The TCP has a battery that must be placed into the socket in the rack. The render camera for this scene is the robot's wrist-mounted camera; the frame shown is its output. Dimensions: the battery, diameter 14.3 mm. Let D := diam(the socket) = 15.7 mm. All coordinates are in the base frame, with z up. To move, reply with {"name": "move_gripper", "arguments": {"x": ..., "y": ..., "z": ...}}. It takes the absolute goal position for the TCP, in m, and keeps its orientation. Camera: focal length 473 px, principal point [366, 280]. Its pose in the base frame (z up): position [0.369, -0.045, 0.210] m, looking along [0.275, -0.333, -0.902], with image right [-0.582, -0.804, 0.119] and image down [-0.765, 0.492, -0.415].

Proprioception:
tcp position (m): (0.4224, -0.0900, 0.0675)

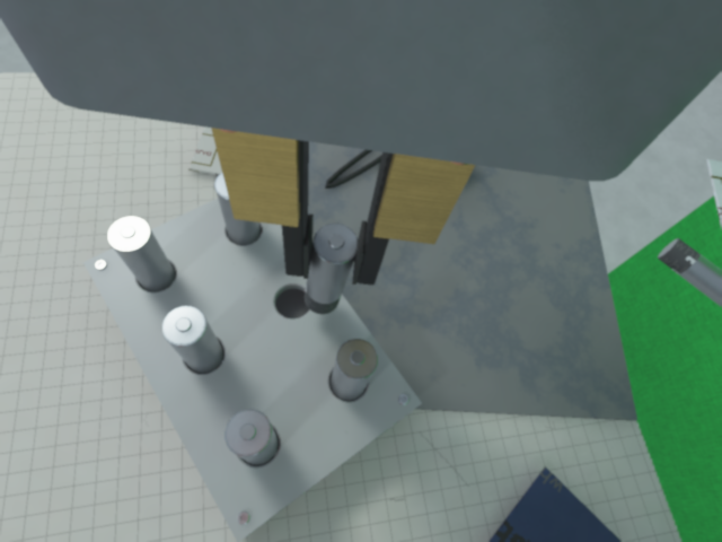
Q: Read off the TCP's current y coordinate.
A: -0.0900
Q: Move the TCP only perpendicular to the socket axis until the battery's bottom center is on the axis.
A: {"name": "move_gripper", "arguments": {"x": 0.4316, "y": -0.0819, "z": 0.0675}}
